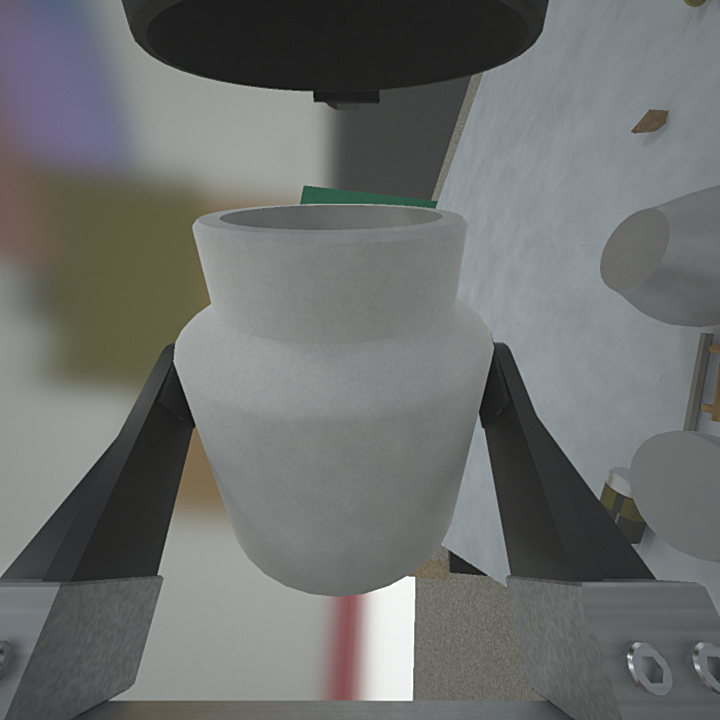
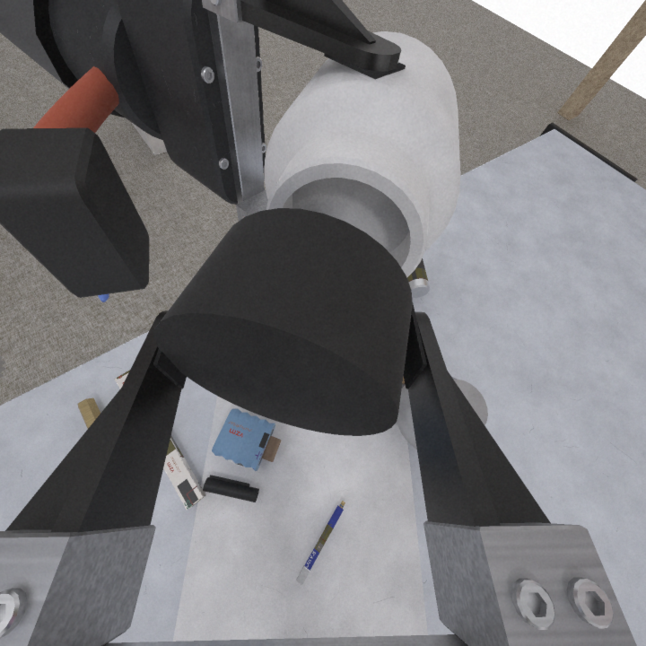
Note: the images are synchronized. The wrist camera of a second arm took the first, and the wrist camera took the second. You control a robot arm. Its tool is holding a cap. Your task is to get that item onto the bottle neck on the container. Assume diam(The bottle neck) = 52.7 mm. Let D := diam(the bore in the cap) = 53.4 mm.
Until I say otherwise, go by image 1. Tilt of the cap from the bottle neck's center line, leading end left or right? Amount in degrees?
right, 1.1°
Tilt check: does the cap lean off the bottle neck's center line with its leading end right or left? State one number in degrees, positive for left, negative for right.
-1.1
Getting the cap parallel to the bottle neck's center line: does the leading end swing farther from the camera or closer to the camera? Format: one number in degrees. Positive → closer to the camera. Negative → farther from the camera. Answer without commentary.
1.9
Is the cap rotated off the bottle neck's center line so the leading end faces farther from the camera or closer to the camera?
farther
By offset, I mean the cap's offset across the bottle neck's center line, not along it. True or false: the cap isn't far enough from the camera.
True
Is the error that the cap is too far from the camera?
No
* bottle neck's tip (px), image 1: (333, 213)
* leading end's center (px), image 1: (341, 59)
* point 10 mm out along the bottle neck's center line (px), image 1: (331, 154)
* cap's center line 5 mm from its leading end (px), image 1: (339, 13)
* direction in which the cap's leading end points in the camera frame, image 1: [0.02, 0.84, 0.54]
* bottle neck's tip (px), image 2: (341, 243)
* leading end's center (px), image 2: (312, 296)
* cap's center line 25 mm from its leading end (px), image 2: (281, 371)
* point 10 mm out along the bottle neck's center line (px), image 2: (335, 264)
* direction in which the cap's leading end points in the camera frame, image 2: [0.27, -0.79, 0.55]
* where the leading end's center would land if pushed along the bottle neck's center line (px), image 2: (329, 246)
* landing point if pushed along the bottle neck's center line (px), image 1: (345, 215)
